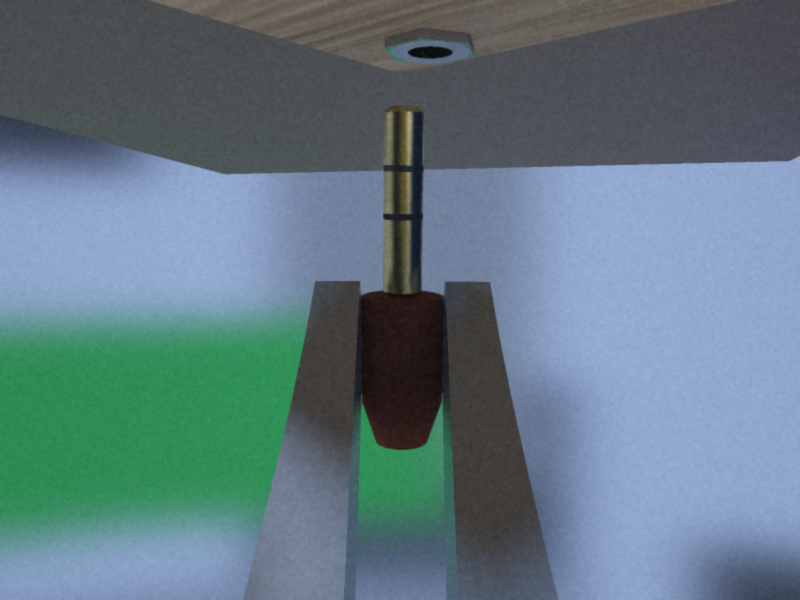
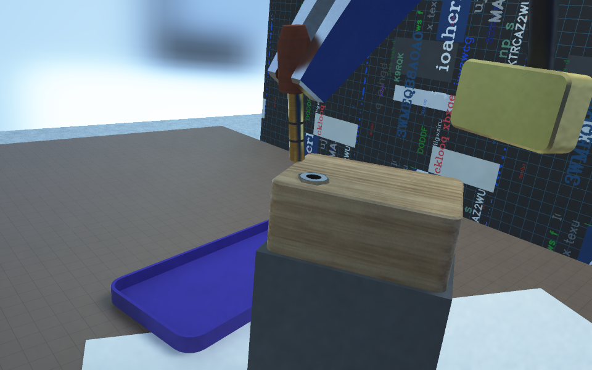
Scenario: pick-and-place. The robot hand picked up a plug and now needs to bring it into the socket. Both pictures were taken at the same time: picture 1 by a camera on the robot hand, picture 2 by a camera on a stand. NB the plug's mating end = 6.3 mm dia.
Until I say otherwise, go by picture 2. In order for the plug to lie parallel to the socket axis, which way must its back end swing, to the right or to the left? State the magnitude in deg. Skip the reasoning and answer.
right, 6.5°
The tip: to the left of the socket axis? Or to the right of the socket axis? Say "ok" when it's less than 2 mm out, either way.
left
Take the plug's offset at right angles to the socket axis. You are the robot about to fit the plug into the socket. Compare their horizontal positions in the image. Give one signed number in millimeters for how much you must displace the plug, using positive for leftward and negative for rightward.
-8 mm
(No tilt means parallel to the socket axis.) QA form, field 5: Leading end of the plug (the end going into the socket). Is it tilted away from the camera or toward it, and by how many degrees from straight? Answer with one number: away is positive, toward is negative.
4.1°
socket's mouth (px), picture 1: (430, 52)
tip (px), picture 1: (404, 106)
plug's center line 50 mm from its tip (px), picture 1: (401, 414)
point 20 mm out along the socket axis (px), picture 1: (429, 189)
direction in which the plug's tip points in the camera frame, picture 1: [0.01, -0.98, -0.18]
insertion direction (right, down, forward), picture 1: [0.01, -1.00, -0.04]
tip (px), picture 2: (297, 160)
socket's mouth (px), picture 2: (313, 176)
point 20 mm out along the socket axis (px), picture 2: (318, 131)
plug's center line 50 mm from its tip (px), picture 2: (294, 38)
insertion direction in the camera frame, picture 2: [-0.09, 0.94, 0.32]
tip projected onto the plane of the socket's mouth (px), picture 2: (295, 175)
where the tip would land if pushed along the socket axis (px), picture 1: (404, 64)
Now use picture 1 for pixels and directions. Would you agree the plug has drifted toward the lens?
No
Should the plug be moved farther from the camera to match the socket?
No
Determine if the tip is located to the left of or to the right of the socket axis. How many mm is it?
left, 4 mm
